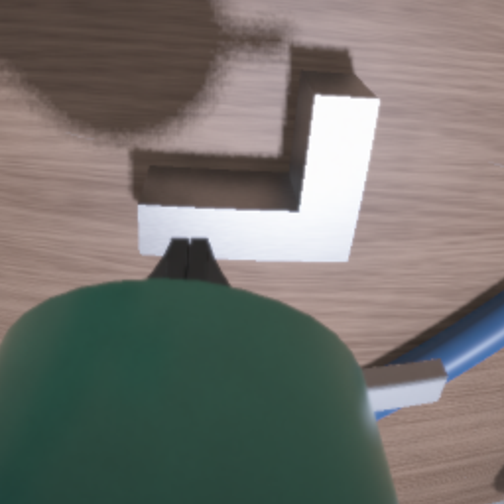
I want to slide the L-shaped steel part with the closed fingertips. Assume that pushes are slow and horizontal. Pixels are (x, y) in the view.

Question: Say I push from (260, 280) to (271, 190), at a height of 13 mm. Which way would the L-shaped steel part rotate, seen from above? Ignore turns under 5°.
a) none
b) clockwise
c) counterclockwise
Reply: a
